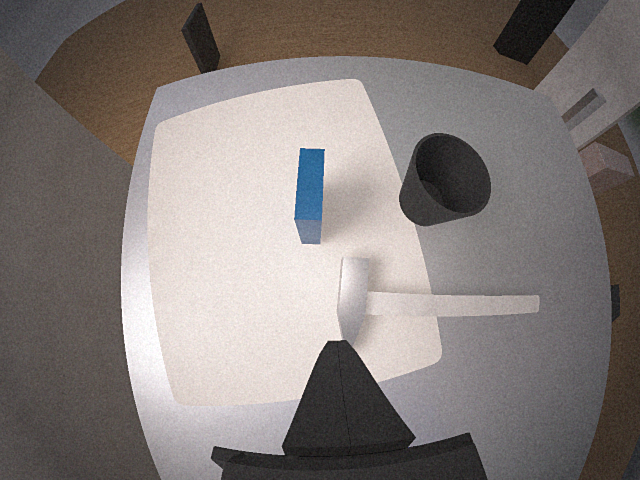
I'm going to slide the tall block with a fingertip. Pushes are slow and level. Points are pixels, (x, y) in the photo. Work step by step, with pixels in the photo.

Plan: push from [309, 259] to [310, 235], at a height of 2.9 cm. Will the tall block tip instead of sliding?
Center of mass: [311, 202]
The push is 2.9 cm up, and the edge of the base is 3.1 cm past the center of mass.
Tipping takes table friction over about 1.1, and most tables have less.
Answer: No.
